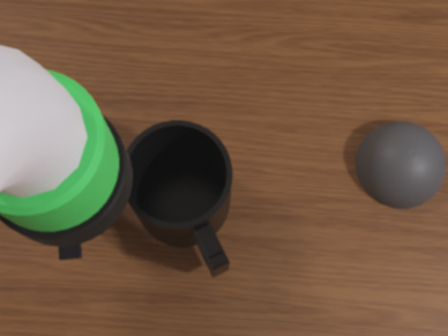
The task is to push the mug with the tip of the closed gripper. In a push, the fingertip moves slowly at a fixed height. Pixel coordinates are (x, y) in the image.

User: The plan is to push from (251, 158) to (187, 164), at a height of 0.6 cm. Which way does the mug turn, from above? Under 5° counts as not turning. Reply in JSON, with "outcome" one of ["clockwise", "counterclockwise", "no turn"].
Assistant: {"outcome": "counterclockwise"}
